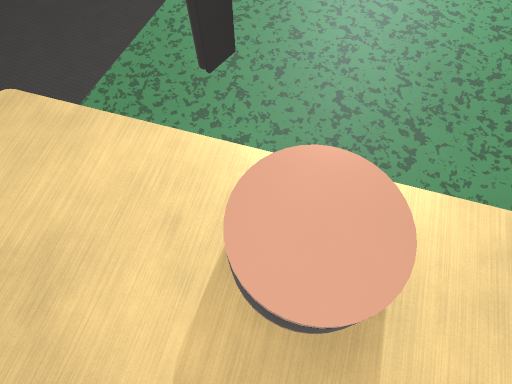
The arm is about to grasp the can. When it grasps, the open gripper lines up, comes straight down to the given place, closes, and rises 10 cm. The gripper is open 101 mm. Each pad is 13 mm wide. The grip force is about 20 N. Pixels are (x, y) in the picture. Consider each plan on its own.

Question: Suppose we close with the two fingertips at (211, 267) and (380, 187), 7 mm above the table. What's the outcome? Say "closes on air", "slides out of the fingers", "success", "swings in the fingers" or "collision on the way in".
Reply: success

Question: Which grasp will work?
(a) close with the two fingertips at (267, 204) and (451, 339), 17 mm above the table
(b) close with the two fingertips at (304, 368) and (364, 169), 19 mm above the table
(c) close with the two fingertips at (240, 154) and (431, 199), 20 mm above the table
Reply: (b)

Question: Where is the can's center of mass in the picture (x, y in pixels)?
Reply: (313, 237)
